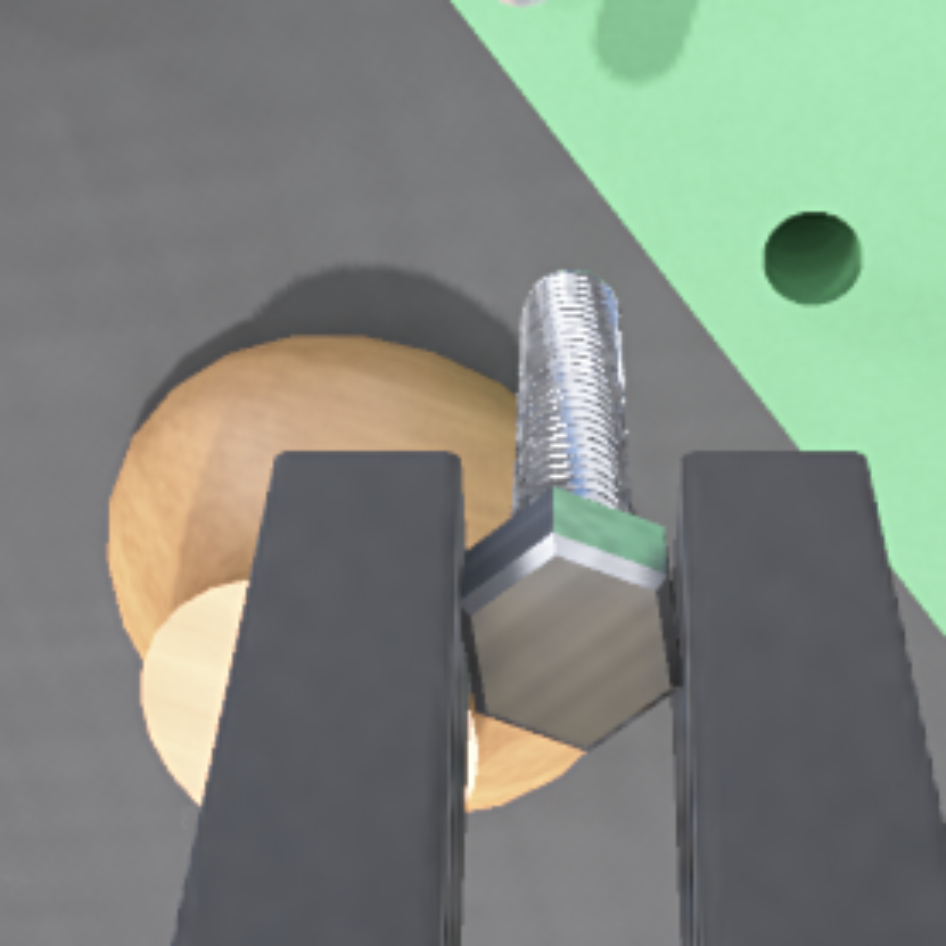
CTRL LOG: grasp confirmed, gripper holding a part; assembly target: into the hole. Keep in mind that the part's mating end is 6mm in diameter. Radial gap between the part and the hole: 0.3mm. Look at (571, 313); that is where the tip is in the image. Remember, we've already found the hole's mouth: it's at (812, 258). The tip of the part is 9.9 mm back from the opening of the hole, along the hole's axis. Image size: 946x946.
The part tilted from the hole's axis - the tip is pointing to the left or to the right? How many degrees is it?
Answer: 0°
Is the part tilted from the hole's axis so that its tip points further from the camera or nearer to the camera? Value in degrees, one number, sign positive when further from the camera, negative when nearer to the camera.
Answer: 0
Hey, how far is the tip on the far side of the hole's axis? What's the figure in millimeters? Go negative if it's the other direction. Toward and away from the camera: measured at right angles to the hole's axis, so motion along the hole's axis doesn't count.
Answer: -2.9
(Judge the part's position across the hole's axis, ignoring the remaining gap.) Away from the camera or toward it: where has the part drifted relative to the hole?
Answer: Toward it
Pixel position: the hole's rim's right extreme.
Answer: (862, 251)
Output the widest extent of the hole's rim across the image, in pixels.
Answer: 101
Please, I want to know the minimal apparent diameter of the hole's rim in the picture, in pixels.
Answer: 94
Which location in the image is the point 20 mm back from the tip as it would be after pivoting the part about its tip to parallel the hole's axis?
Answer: (571, 478)
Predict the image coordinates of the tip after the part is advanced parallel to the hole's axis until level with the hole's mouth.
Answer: (571, 248)
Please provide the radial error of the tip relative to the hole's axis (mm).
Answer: 15.7
